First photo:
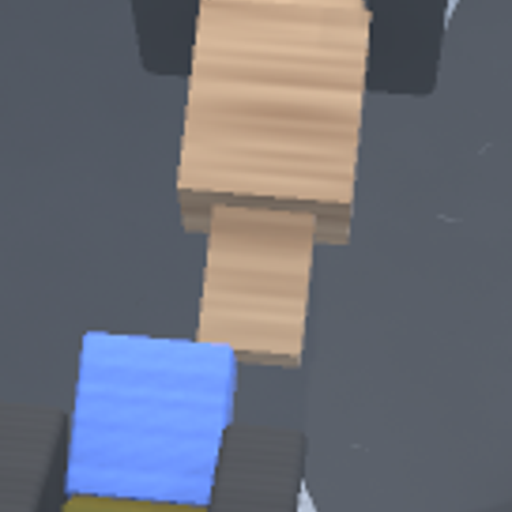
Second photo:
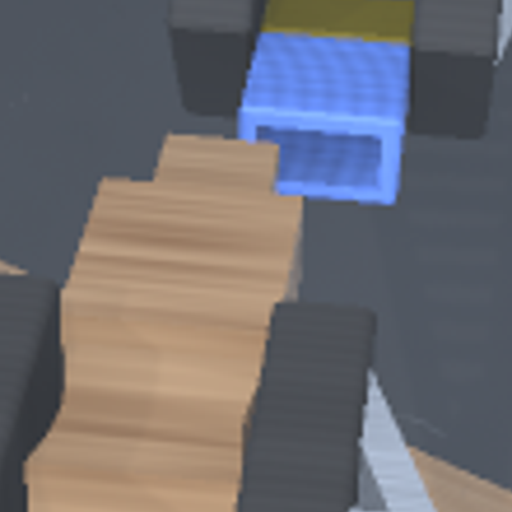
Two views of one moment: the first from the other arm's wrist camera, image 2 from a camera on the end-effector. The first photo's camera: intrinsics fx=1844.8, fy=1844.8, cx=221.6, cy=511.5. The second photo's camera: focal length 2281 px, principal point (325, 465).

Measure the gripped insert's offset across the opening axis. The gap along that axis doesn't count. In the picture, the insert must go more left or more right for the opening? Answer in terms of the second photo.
More right

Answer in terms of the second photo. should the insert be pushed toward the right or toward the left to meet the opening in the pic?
toward the right

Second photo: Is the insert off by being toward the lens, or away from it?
Away from the lens, 1.8 mm.

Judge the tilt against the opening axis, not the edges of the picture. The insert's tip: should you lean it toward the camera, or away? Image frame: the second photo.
away

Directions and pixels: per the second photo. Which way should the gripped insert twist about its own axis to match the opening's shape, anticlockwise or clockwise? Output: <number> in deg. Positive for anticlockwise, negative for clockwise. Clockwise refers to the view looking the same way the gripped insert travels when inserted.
0
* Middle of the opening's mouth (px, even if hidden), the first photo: (161, 349)
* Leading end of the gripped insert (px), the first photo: (248, 357)
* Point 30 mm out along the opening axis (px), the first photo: (199, 29)
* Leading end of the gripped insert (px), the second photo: (223, 158)
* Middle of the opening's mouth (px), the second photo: (318, 157)
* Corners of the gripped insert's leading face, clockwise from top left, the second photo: (170, 133), (277, 143), (275, 182), (169, 172)
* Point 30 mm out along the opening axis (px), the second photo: (280, 362)
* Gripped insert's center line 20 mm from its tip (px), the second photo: (188, 295)
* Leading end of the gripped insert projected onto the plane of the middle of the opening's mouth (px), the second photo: (223, 156)
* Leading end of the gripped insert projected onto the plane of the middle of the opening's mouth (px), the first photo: (248, 359)

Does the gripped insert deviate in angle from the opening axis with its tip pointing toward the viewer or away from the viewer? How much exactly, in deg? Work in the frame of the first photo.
Toward, 2 degrees
